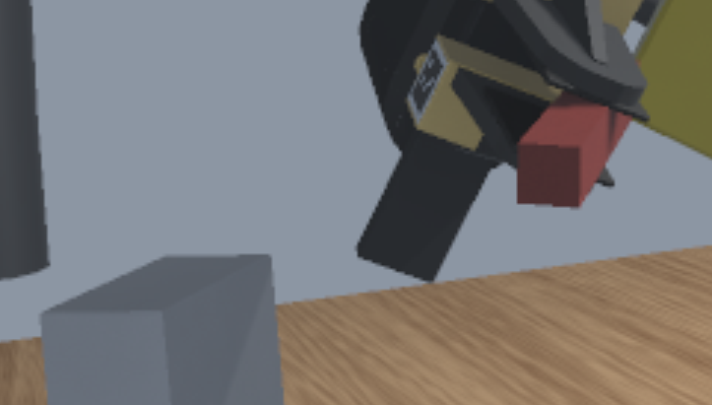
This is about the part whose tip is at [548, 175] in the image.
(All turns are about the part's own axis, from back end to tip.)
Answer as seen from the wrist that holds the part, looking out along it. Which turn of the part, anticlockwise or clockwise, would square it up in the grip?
anticlockwise
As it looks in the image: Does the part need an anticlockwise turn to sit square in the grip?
no
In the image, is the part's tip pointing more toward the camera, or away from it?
toward
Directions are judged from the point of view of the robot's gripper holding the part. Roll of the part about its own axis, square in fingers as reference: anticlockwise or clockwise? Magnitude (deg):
25.4 deg clockwise
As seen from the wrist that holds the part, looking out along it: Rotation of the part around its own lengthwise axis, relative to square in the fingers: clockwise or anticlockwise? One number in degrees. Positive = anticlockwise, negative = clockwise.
-25.4
